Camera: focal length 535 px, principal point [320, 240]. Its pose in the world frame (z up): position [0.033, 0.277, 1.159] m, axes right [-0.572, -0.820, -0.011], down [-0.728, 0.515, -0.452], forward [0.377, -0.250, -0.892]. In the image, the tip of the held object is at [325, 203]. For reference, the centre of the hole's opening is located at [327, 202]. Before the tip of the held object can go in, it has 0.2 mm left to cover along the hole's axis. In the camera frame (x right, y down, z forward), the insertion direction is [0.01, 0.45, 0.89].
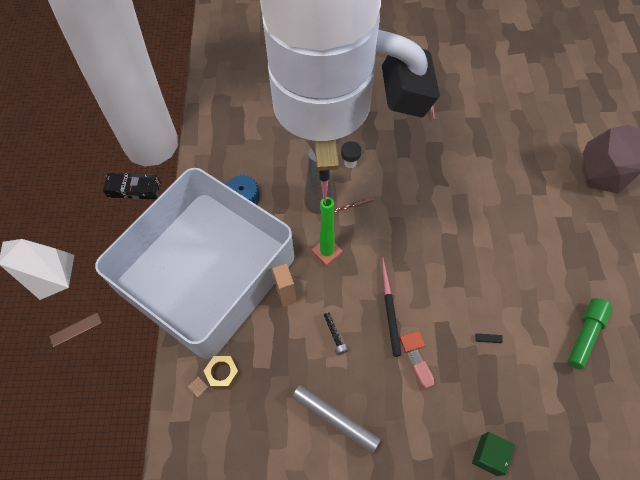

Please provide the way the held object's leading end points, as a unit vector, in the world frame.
[0.00, -0.01, -1.00]
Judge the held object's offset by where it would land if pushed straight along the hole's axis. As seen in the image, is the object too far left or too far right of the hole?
Too far left
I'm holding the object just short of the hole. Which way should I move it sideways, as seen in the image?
Right.
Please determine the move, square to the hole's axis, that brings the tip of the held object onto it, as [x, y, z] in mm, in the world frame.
[0.3, -2.8, 0.0]
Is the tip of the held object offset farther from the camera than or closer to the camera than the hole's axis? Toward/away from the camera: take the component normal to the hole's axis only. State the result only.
Closer
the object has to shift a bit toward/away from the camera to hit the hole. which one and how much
away, 1.8 mm
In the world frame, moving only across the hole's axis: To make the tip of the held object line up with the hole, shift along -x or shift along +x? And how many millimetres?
+x, 0.3 mm
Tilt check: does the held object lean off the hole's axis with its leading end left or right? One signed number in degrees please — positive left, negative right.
-1
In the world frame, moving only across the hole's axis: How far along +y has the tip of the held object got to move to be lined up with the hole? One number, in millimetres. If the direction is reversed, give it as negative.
-2.8
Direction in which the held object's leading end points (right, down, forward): [0.02, 0.45, 0.89]
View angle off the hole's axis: 31°
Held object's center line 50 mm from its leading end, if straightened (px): [324, 176]
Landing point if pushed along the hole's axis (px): [325, 204]
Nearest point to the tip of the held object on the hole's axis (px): [327, 202]
